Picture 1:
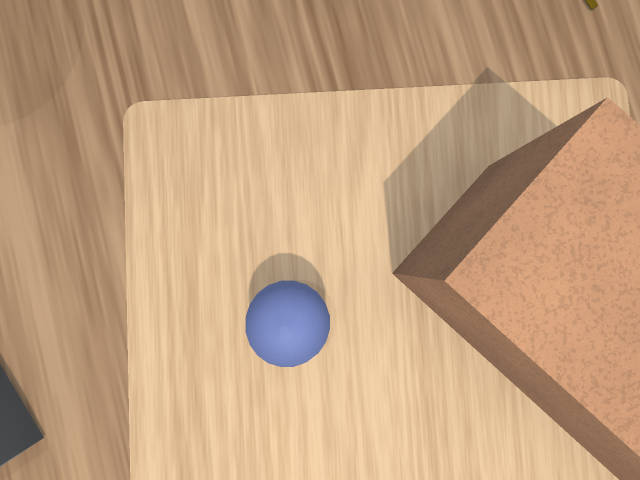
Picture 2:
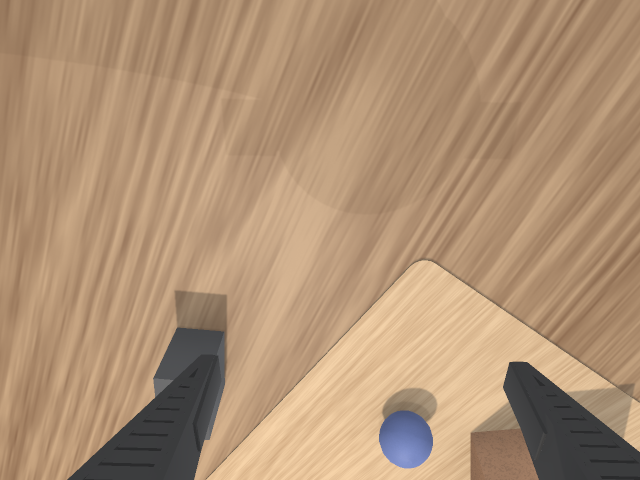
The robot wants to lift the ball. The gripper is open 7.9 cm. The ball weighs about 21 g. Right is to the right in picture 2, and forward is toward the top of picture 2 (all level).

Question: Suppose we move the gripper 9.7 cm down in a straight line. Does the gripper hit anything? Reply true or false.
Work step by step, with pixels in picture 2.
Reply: Path of the gripper's tip: (362, 371) to (350, 220)
Height above the table: 16.5 cm to 6.7 cm
Nothing is in the way.
Answer: false
